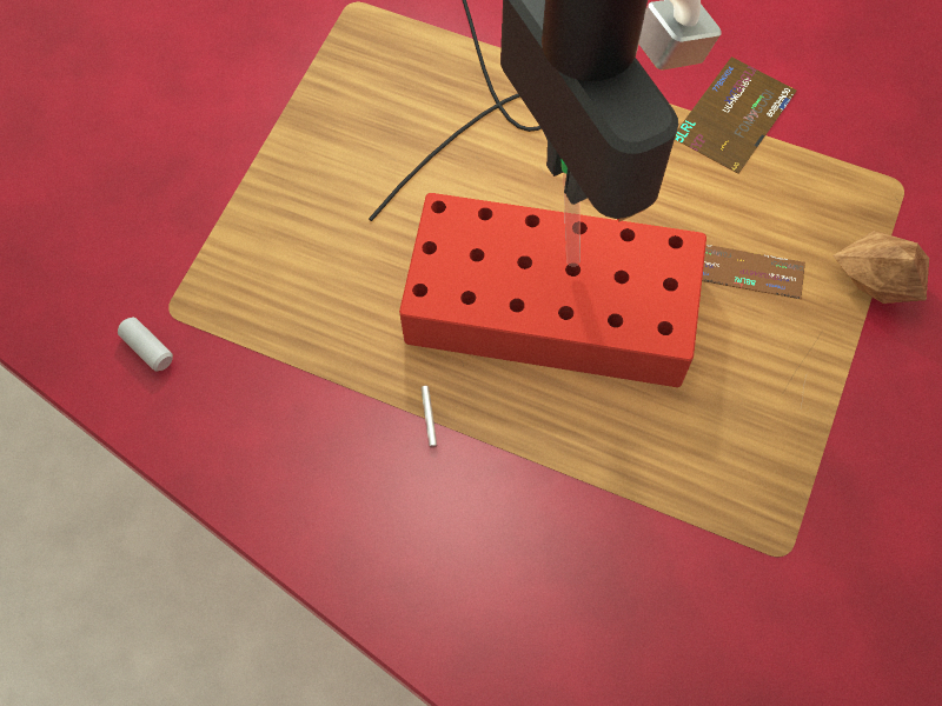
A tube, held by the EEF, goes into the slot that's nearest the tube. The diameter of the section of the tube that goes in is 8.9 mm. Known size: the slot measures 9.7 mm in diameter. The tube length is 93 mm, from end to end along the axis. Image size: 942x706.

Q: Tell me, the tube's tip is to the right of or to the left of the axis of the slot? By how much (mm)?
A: left, 0.6 mm
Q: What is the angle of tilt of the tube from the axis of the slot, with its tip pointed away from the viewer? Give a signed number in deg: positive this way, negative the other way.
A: -7
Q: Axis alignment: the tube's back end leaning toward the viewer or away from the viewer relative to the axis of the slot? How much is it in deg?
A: away, 7°
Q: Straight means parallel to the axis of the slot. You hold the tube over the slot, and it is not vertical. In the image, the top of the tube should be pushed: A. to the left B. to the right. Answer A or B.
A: B
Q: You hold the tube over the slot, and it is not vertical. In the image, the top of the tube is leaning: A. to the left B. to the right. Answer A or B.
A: A
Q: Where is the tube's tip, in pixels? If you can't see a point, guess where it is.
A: x=573, y=261
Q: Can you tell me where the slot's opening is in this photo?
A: x=573, y=269
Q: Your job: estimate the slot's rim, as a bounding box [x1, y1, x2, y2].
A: [565, 262, 580, 276]
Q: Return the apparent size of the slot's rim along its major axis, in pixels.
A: 15 px
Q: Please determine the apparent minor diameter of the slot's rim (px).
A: 14 px
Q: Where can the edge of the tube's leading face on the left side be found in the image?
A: x=566, y=260
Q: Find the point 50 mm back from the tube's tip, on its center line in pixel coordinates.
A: x=572, y=209
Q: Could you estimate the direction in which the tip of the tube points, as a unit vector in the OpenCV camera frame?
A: [0.09, 0.53, 0.84]
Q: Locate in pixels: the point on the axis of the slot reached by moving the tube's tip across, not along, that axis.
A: x=574, y=260
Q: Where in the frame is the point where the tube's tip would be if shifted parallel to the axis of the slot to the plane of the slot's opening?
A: x=572, y=270
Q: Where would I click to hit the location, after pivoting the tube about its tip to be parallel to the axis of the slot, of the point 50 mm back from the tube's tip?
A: x=579, y=219
